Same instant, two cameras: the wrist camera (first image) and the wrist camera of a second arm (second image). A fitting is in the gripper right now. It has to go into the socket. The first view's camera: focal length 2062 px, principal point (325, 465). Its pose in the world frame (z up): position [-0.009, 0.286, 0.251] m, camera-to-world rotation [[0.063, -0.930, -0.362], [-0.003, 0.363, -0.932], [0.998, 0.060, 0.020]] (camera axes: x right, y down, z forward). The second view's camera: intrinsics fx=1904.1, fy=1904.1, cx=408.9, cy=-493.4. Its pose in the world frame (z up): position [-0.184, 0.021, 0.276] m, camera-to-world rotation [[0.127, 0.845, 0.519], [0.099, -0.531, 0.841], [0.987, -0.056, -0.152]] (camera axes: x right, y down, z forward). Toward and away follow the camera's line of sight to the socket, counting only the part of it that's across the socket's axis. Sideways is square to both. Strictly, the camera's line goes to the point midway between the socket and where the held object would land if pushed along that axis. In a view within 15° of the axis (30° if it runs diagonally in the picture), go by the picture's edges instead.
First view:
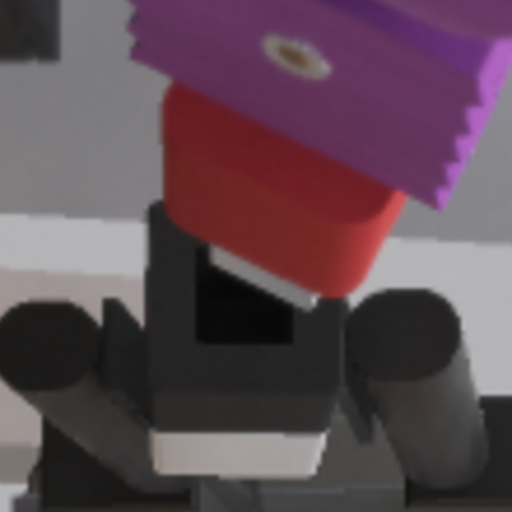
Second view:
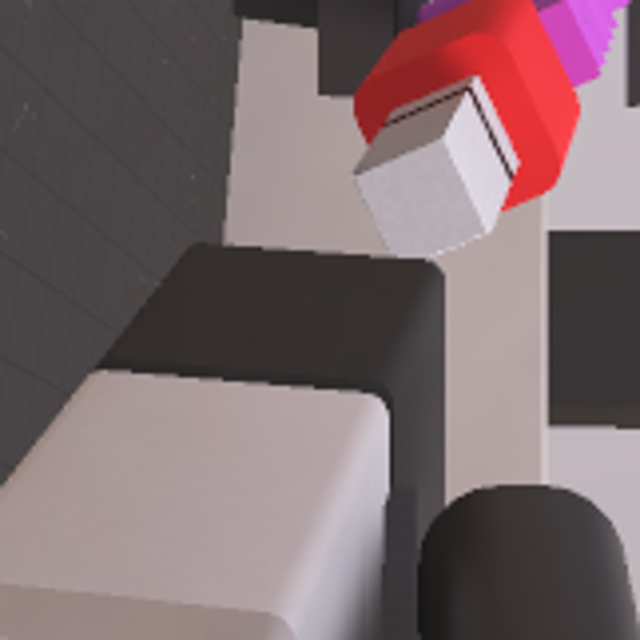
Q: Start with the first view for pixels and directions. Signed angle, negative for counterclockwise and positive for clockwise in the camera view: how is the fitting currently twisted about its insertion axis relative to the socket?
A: 26°

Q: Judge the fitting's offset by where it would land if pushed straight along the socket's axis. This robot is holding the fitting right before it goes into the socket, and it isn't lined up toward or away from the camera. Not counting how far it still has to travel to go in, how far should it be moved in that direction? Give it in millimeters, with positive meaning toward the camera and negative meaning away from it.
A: -2.6 mm

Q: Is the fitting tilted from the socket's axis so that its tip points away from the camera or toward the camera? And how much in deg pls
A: 0°
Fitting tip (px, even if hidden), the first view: (284, 242)
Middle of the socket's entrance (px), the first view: (244, 295)
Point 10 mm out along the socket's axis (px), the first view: (247, 266)
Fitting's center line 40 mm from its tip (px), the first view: (317, 51)
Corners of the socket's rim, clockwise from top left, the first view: (195, 247), (293, 249), (293, 344), (194, 343)
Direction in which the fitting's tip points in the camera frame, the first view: [-0.07, 0.19, 0.98]
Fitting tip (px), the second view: (420, 204)
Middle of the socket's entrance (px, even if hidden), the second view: (313, 383)
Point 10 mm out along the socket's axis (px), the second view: (344, 323)
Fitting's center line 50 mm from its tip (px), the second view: (505, 42)
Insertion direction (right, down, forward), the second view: [-0.18, 0.00, -0.98]
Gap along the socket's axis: 26.9 mm
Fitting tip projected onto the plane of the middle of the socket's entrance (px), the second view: (351, 344)
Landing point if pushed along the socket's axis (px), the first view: (272, 326)
